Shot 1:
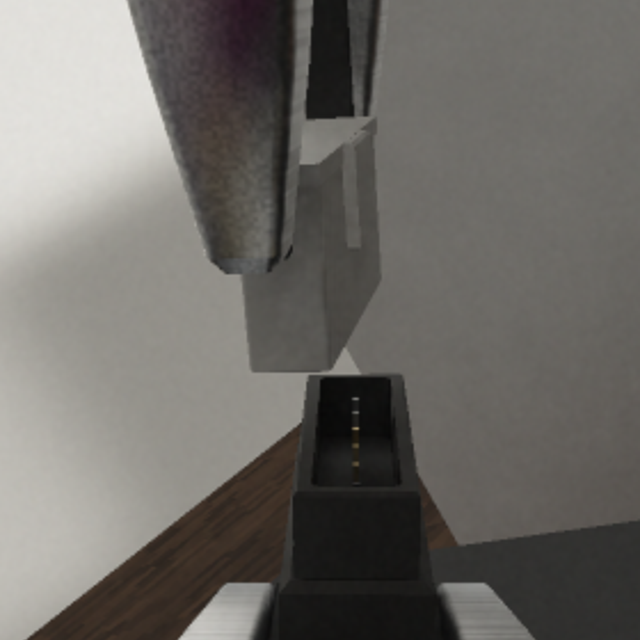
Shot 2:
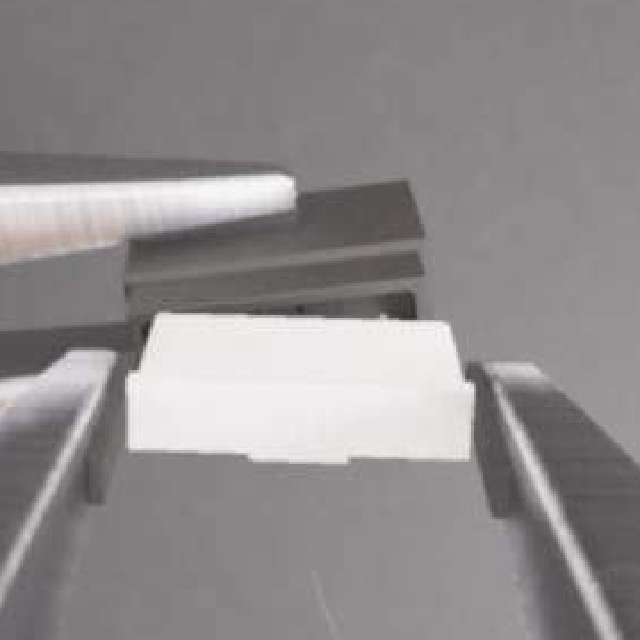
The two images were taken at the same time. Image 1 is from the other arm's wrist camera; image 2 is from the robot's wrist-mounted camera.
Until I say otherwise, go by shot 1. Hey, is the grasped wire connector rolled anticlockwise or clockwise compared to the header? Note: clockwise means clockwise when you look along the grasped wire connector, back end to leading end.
clockwise

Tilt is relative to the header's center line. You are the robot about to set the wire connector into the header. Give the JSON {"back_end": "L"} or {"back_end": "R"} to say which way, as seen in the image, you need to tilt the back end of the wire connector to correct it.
{"back_end": "R"}

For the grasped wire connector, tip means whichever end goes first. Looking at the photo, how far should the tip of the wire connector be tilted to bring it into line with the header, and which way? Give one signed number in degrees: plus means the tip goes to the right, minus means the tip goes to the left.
-3°

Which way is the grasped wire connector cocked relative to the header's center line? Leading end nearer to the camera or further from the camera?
further

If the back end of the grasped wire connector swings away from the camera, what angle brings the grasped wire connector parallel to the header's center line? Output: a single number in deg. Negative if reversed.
2

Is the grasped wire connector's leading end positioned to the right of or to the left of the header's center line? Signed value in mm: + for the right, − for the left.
-4

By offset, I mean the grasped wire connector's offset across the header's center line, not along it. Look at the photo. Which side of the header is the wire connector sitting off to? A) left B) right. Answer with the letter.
A

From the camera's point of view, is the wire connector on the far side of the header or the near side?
The far side

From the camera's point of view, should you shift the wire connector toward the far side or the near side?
The near side

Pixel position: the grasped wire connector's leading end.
(323, 321)

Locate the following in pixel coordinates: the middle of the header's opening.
(355, 424)

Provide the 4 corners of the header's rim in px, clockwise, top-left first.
(320, 377), (390, 377), (402, 486), (310, 486)

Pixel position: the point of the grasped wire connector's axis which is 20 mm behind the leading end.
(310, 143)

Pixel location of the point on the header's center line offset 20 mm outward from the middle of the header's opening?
(355, 250)

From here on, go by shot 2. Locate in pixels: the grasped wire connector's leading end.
(300, 347)

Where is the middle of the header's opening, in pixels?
(280, 335)

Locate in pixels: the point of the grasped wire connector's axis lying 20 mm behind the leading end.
(299, 418)

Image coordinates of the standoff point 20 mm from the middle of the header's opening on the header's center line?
(282, 407)

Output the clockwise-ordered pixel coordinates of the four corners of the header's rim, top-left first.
(139, 323), (414, 289), (420, 346), (150, 379)

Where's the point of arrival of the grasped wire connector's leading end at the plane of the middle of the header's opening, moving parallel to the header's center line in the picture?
(298, 309)

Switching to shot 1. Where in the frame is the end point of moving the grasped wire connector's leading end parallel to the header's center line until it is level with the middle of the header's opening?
(324, 416)

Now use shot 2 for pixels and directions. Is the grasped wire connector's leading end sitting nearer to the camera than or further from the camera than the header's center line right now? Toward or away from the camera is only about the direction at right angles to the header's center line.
nearer
